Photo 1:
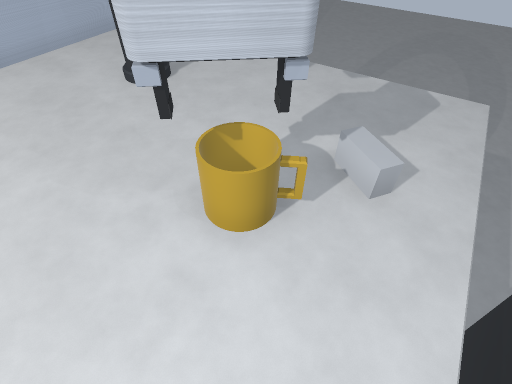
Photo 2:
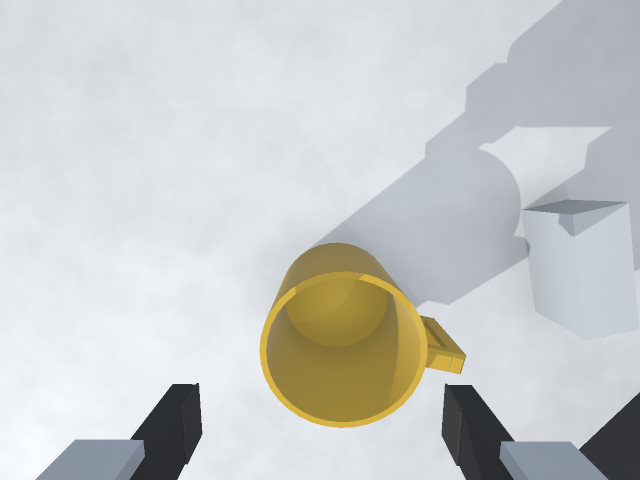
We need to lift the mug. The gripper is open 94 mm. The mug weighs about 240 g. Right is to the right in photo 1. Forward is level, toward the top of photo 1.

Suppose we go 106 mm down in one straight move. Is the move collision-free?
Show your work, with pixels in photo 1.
Path of the gripper's tip: [225, 109] to [230, 192]
Height above the table: 127 mm to 21 mm
After 42 mm, a finger hits the mug at [277, 150].
Answer: No
